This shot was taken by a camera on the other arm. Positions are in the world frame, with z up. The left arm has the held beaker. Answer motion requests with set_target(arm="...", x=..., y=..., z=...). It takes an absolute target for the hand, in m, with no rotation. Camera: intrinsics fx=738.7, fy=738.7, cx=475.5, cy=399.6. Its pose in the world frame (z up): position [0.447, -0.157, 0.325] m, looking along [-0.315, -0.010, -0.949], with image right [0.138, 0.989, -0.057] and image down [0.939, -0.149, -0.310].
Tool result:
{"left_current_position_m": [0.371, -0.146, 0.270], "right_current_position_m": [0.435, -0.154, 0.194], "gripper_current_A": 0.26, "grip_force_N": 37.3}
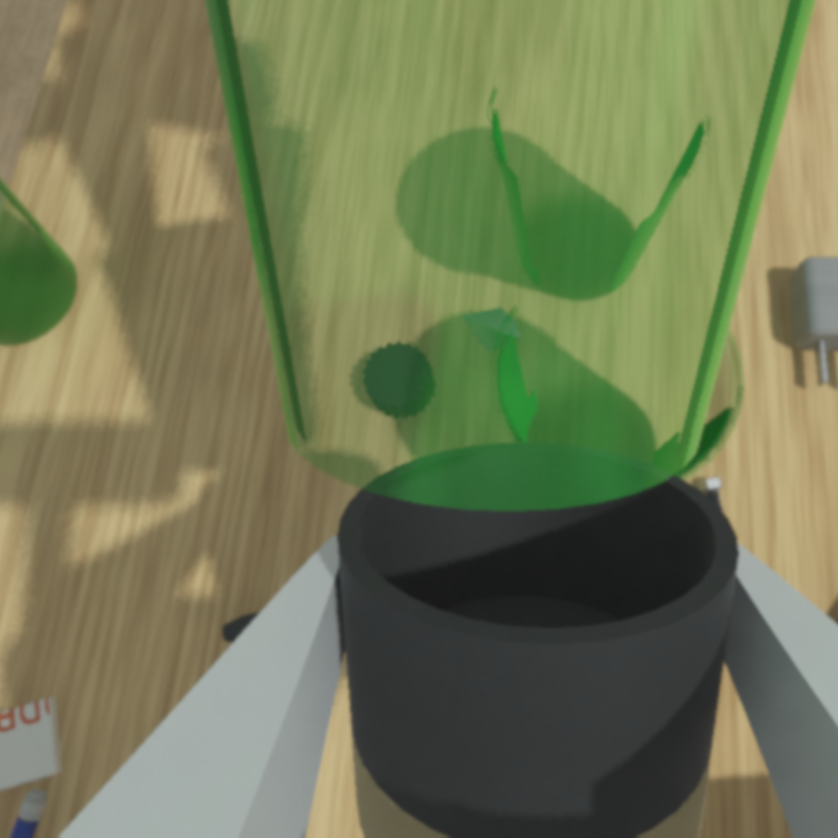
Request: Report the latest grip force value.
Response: 37.3 N

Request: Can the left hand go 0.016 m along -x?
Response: set_target(arm="left", x=0.355, y=-0.146, z=0.270)
